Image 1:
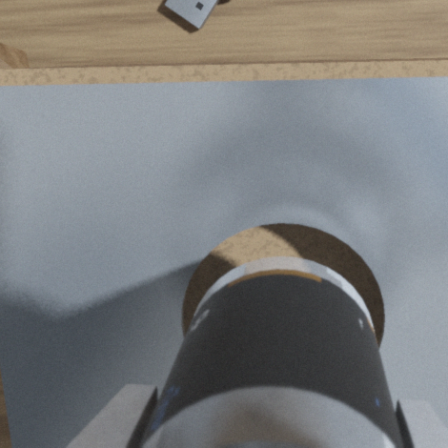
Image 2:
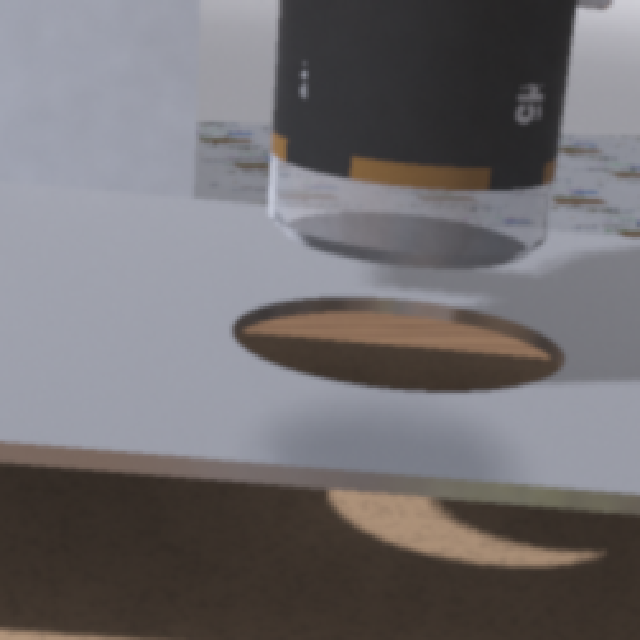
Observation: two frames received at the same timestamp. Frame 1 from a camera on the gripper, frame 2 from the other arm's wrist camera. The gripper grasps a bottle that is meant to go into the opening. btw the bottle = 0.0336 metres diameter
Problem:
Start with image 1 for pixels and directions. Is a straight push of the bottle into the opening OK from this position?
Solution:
Yes. It's lined up and straight, so guide it straight in.
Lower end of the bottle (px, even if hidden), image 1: [282, 339]
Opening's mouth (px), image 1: [283, 321]
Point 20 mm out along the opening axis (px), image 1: [280, 366]
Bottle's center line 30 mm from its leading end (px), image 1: [276, 430]
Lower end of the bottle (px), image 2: [406, 238]
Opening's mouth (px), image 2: [399, 340]
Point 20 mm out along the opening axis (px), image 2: [413, 178]
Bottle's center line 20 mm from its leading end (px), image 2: [422, 65]
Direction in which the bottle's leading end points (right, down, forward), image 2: [-0.09, 0.90, 0.42]
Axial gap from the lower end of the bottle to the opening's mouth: 13.2 mm
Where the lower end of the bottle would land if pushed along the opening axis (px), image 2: [397, 344]
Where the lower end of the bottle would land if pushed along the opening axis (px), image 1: [284, 312]
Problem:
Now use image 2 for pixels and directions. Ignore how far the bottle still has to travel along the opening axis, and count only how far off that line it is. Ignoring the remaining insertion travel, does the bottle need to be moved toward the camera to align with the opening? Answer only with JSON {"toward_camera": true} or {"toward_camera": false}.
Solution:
{"toward_camera": false}
